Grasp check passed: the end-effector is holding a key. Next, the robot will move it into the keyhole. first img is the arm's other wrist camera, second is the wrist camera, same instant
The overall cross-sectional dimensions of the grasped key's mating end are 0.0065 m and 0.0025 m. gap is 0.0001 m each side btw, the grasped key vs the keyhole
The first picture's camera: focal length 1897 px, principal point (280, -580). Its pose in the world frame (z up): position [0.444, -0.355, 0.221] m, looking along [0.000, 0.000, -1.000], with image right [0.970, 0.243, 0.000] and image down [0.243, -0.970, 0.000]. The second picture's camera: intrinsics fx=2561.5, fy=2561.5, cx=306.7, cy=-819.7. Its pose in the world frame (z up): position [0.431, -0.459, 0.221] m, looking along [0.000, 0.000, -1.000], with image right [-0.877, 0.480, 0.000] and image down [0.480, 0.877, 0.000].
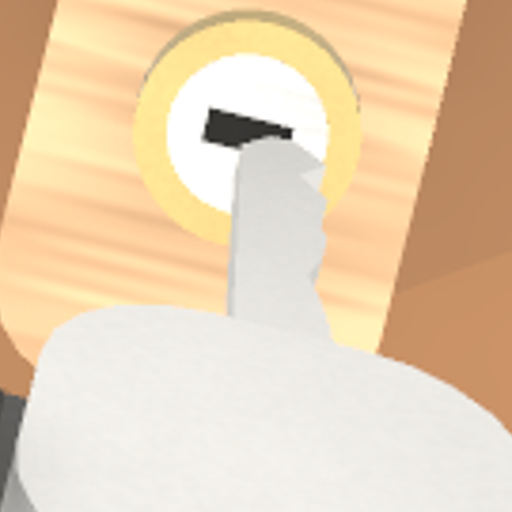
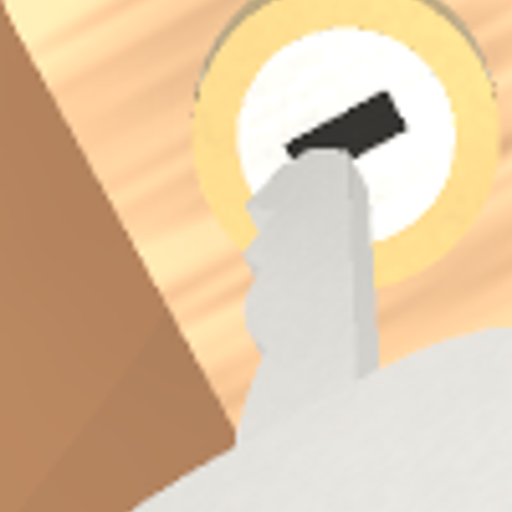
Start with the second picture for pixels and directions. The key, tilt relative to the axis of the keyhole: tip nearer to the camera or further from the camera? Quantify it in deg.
0°
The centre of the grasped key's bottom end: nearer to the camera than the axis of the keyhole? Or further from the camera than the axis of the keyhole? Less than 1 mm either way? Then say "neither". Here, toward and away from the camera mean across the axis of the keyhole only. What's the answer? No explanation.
Further
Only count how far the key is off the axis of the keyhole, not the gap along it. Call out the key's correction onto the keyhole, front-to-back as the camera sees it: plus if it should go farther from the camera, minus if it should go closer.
-1 mm
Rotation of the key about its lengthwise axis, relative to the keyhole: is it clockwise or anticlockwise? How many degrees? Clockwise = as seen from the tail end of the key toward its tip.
0°
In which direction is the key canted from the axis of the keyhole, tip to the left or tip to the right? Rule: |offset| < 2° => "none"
none
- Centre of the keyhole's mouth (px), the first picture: (247, 134)
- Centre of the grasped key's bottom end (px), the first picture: (280, 155)
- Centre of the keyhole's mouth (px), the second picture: (346, 136)
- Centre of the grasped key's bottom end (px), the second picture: (306, 176)
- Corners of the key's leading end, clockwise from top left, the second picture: (280, 165), (310, 149), (332, 187), (301, 204)
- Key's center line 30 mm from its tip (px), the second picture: (306, 436)
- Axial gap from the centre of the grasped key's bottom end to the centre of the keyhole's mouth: 3 mm
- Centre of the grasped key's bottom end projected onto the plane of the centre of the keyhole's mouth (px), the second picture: (306, 159)
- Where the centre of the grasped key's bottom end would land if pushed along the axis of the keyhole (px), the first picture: (280, 142)
